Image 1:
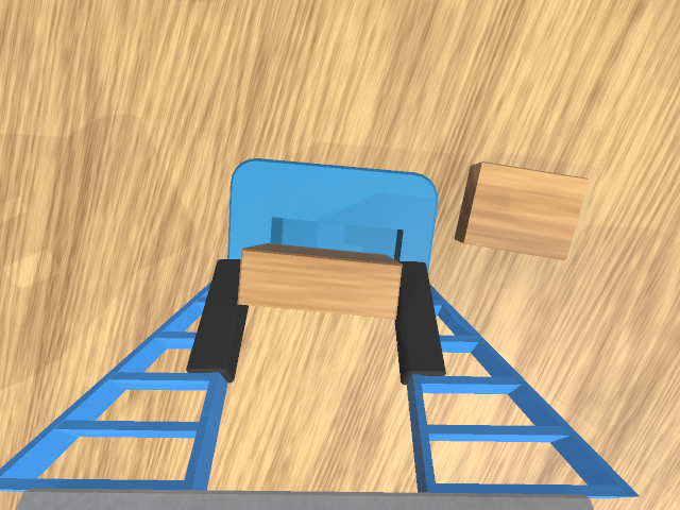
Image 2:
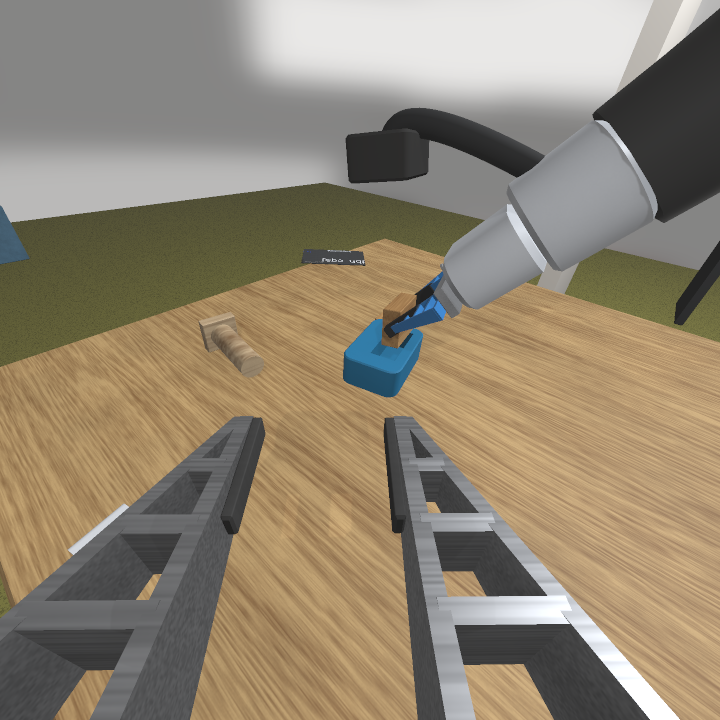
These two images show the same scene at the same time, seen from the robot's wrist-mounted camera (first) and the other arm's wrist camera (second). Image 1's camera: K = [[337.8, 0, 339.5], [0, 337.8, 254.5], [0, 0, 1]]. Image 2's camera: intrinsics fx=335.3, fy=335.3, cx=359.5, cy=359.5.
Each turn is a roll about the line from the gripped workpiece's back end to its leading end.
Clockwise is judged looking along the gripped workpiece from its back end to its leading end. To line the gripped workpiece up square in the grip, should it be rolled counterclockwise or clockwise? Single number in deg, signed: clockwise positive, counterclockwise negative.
-4.8
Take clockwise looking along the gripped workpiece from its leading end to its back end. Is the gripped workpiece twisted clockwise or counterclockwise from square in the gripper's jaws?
Counterclockwise
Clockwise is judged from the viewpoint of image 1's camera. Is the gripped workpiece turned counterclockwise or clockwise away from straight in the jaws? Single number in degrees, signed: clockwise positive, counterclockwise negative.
+4.8
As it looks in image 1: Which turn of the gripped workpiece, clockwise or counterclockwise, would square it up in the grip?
Counterclockwise
